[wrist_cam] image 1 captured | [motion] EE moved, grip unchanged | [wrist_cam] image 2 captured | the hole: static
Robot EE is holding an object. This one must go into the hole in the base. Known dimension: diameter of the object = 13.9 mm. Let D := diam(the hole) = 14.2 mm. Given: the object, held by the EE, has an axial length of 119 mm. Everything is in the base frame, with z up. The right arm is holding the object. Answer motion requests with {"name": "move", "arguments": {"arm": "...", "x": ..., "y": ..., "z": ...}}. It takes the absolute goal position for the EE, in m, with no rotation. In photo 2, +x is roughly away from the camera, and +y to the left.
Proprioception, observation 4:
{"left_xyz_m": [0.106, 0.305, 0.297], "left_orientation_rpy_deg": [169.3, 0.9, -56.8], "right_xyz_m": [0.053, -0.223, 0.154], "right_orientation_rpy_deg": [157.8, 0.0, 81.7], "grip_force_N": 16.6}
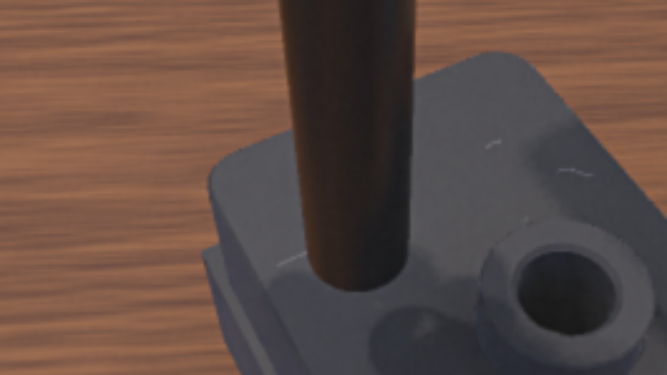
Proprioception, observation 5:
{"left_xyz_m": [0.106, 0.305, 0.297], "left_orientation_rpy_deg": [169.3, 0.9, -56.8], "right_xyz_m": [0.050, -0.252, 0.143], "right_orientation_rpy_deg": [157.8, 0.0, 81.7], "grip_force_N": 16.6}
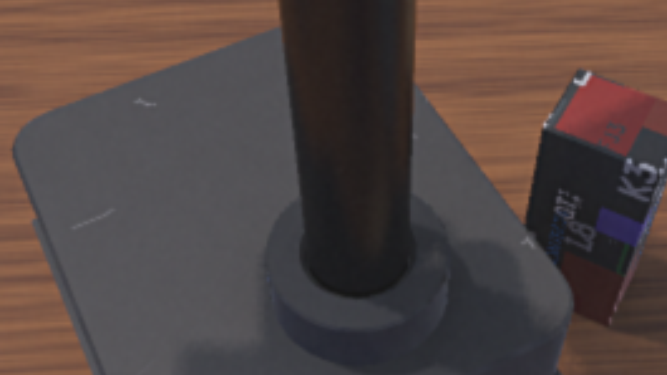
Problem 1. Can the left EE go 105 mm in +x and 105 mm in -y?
{"name": "move", "arguments": {"arm": "left", "x": 0.211, "y": 0.200, "z": 0.297}}
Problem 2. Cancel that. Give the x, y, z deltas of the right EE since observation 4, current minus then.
[-0.003, -0.029, -0.011]
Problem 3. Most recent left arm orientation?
[169.3, 0.9, -56.8]
